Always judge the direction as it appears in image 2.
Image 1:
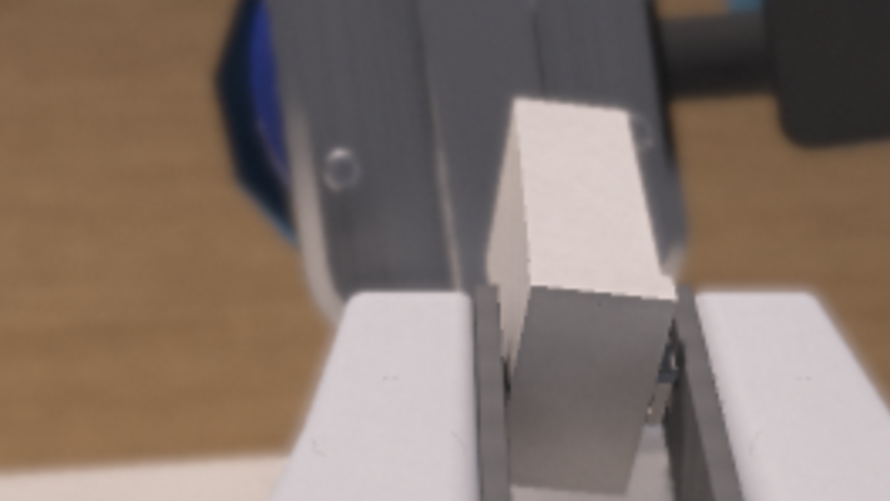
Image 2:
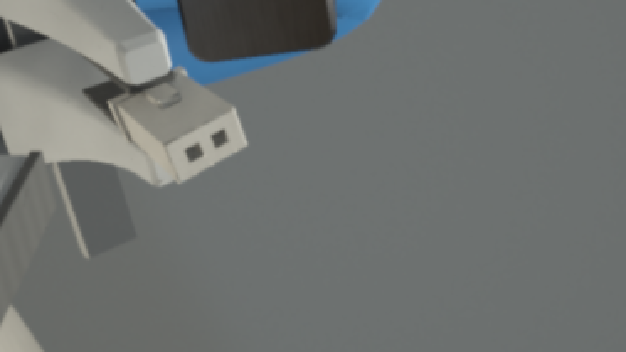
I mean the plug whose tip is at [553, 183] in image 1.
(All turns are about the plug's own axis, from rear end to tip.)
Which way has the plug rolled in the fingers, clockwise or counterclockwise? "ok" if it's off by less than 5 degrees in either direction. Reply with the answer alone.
counterclockwise

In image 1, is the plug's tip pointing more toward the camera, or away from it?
away

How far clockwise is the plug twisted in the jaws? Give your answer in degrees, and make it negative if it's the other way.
-7
